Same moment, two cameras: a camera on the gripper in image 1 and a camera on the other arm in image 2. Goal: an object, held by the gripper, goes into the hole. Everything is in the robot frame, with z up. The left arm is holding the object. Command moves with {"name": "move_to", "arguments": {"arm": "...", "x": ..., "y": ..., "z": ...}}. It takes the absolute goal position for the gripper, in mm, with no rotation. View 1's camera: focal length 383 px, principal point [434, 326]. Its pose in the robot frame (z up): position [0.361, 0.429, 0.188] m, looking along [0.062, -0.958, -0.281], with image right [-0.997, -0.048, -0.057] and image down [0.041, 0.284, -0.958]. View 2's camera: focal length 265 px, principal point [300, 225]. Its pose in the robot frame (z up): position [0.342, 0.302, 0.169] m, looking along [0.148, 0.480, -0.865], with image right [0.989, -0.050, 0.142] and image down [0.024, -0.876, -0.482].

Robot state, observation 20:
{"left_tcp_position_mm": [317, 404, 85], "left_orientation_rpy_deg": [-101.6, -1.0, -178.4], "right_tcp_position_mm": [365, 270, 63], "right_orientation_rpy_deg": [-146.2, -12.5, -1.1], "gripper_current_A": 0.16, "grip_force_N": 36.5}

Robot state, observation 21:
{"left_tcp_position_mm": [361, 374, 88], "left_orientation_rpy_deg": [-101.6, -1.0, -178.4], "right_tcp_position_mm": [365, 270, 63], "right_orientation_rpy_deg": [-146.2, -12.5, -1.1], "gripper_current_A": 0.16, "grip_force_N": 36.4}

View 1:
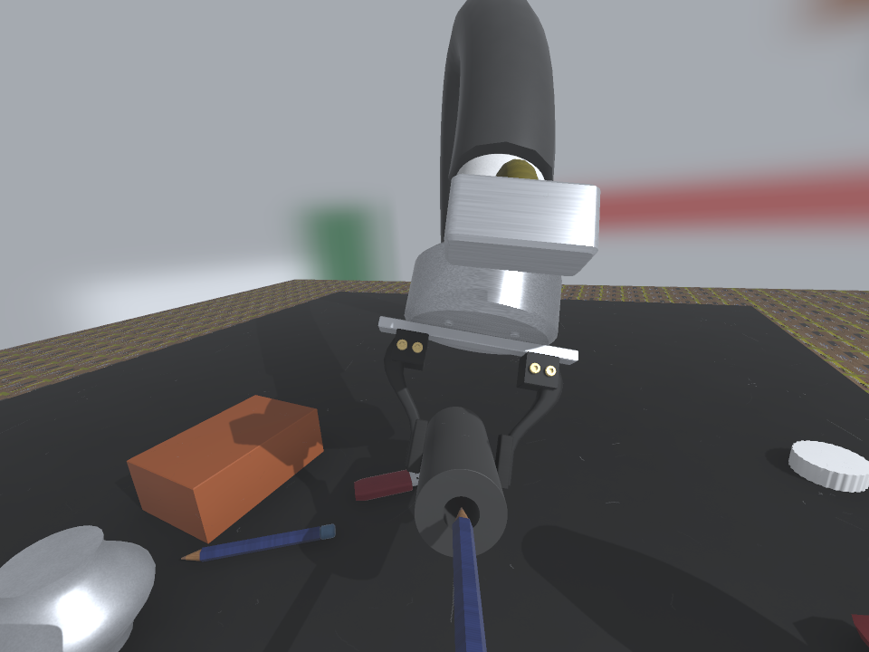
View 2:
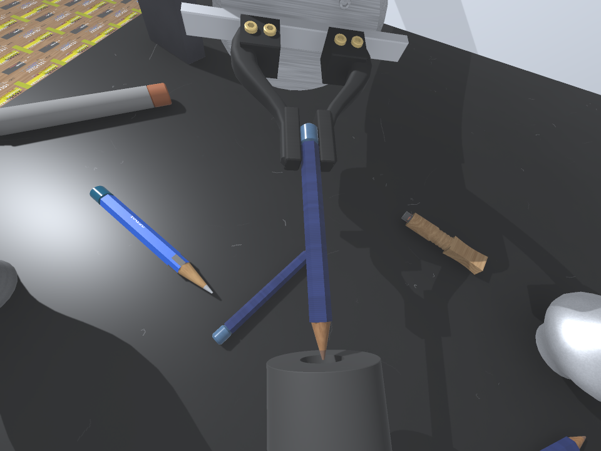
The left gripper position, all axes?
[361, 374, 88]
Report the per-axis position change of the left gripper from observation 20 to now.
[44, -30, 3]
